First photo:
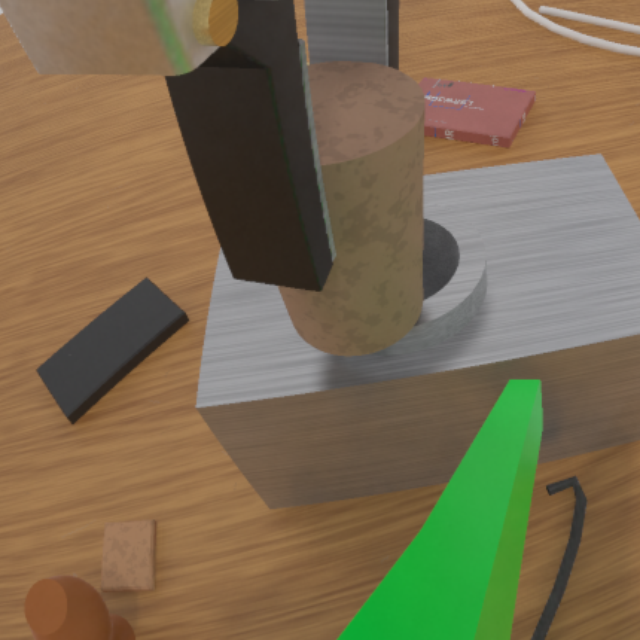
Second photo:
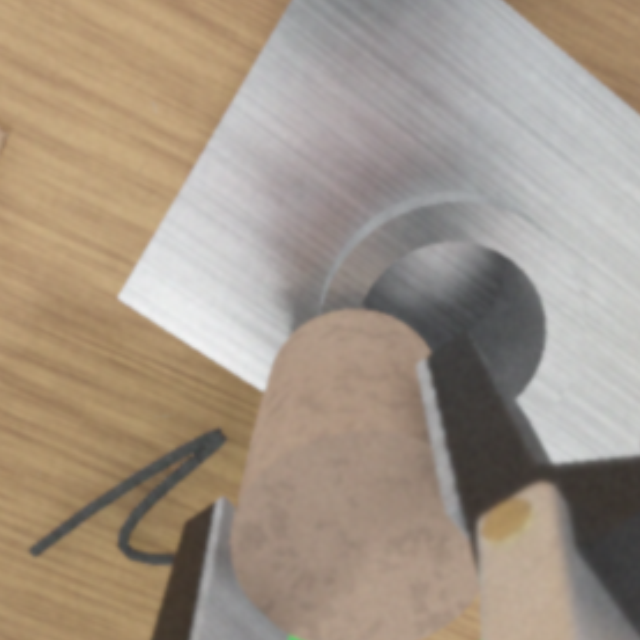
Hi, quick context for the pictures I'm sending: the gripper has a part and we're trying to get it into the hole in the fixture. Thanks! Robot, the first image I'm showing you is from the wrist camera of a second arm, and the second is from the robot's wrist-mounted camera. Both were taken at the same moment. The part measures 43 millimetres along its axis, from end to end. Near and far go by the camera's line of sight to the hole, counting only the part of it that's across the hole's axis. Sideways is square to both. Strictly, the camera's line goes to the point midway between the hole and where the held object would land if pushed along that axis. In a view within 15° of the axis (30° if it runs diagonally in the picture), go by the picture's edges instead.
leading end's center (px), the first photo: (356, 301)
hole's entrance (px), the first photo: (392, 258)
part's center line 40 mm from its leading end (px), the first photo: (326, 122)
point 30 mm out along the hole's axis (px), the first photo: (373, 138)
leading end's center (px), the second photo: (353, 392)
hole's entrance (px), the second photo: (450, 339)
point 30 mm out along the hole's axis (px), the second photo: (472, 416)
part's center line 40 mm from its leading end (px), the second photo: (362, 536)
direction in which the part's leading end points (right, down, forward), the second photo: [-0.01, -0.54, 0.84]
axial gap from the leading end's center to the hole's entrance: 3 mm
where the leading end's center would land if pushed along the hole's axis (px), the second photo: (353, 384)
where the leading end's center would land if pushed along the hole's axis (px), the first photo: (359, 313)

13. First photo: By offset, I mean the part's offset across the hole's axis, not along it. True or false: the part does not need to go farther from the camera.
False

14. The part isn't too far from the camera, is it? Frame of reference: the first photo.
No, it isn't.

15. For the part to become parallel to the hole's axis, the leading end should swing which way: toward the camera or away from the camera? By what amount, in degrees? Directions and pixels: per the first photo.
toward, 2°

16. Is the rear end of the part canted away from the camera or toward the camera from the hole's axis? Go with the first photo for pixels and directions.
toward

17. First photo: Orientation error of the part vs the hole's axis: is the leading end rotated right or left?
left

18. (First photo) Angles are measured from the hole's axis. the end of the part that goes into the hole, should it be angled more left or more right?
right

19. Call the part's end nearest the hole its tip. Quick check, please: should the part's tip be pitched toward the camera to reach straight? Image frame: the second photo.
No

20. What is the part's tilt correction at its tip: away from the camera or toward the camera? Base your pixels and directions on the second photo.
The tip needs 3° away from the camera.
